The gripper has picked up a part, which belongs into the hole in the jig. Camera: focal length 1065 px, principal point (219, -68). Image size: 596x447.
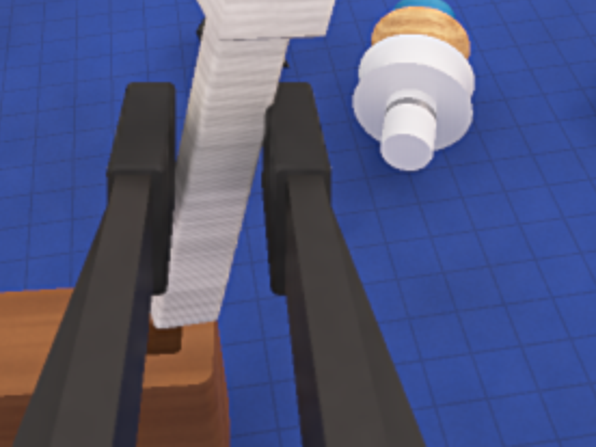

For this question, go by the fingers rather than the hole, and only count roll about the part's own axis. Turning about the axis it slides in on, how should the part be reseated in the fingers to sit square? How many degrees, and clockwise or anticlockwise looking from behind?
18 degrees clockwise
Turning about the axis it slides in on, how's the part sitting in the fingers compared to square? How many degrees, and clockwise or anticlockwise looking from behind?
18 degrees anticlockwise
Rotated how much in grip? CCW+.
+18°
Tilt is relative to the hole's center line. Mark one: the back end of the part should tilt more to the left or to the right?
left
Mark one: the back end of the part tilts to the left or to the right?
right
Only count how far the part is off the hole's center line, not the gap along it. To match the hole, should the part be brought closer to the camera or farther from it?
Farther
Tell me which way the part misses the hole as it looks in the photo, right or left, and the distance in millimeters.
Right, 5.8 millimeters
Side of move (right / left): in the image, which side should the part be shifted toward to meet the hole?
Left
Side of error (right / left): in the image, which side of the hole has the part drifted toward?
Right
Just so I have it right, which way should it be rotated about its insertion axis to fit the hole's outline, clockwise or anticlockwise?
Clockwise
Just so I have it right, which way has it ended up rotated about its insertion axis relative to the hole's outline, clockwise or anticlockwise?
Anticlockwise
